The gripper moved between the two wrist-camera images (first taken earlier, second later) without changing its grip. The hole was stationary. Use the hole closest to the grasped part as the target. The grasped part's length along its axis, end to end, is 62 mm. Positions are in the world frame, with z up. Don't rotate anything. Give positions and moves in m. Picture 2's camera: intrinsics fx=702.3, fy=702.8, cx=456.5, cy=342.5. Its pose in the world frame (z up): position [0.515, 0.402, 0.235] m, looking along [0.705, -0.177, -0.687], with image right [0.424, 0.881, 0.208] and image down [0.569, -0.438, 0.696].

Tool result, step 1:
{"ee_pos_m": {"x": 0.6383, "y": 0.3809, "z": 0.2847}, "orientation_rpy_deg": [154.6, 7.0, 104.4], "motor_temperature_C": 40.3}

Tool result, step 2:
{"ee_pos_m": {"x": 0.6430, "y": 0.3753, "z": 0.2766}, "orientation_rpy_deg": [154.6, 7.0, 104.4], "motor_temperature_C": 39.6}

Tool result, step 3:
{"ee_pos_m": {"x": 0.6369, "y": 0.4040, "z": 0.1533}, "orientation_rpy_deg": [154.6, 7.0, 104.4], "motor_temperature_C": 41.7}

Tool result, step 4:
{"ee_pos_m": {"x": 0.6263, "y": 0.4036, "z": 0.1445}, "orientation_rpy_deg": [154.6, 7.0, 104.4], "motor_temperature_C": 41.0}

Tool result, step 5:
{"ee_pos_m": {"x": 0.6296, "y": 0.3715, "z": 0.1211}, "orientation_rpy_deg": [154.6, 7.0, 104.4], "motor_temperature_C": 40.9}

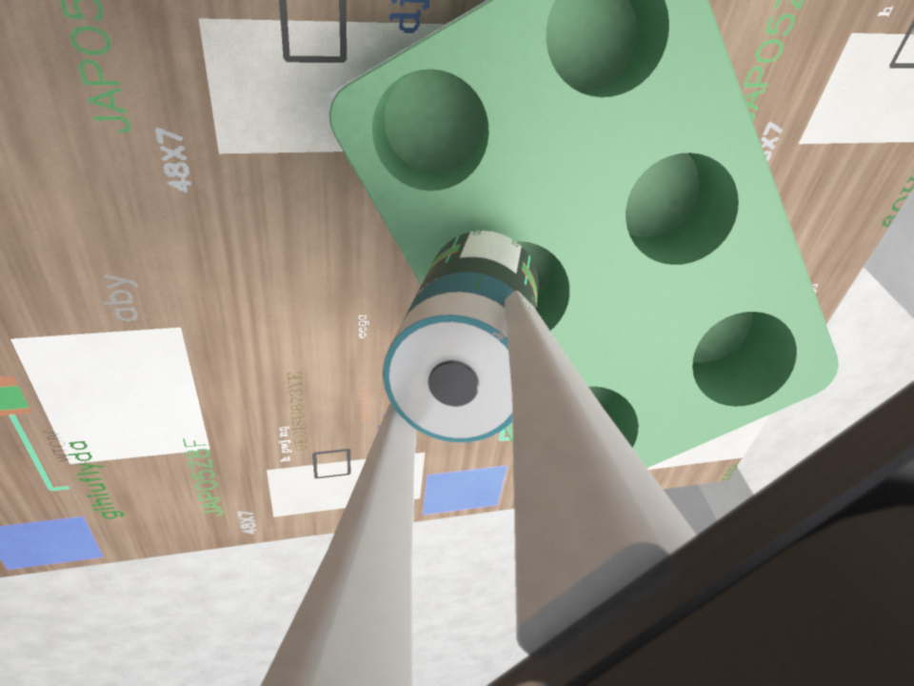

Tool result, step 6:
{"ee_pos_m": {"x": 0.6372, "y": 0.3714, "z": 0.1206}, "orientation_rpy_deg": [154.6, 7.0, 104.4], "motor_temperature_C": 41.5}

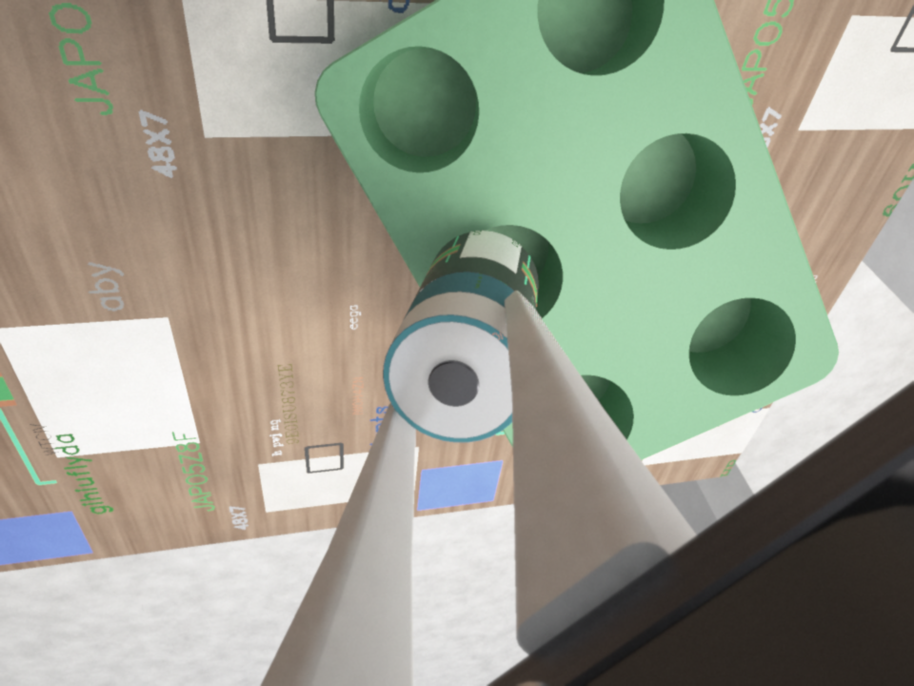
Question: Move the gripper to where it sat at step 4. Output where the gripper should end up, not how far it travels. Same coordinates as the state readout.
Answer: {"x": 0.6263, "y": 0.4036, "z": 0.1445}
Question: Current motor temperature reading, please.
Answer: 41.5 C
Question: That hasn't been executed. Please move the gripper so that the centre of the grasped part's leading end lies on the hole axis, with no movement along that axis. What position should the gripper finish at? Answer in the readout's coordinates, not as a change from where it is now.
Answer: {"x": 0.6413, "y": 0.3779, "z": 0.1226}
